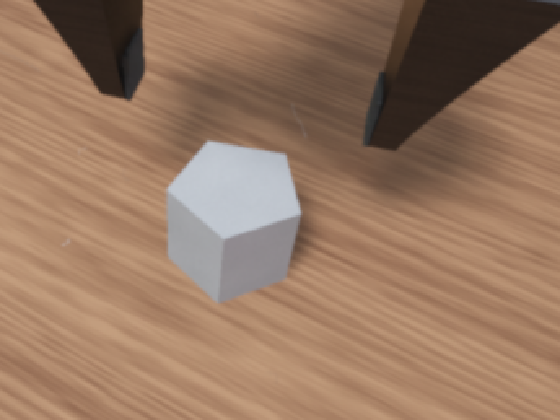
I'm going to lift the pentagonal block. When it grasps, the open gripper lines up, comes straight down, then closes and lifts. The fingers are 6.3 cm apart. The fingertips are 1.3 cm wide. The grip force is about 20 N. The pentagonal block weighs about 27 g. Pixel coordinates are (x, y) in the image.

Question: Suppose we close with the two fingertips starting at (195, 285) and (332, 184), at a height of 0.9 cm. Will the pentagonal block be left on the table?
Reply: No.
